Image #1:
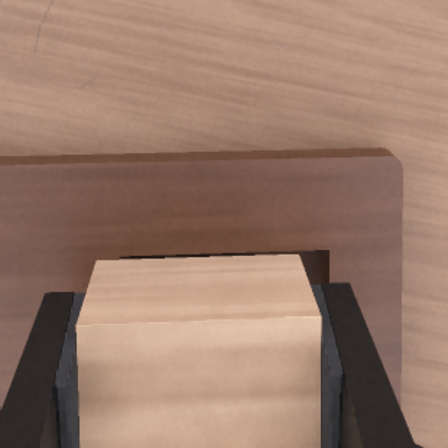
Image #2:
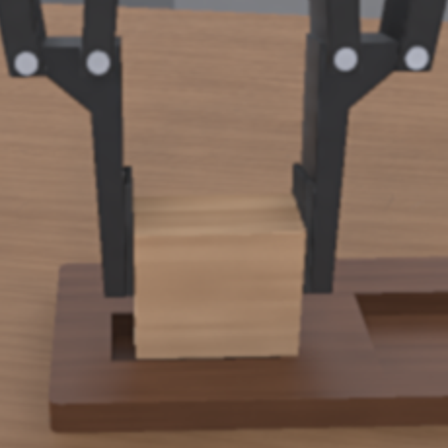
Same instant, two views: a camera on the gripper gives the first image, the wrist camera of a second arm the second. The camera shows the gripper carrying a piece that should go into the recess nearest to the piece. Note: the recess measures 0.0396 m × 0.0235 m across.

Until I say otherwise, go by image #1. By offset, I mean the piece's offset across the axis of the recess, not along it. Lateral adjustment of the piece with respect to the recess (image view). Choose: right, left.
Right
